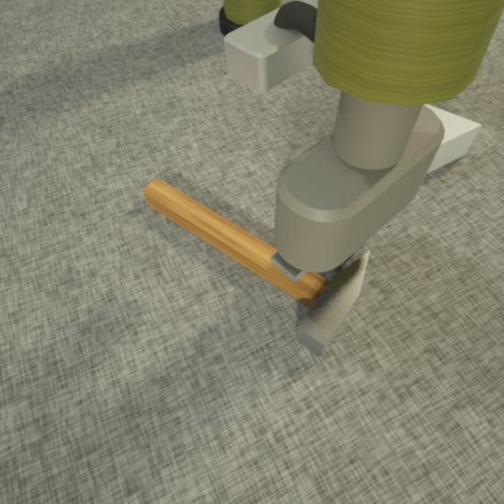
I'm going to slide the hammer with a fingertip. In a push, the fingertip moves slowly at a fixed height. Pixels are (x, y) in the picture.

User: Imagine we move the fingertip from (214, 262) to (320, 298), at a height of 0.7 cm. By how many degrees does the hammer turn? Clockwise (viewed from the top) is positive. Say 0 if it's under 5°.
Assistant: 20
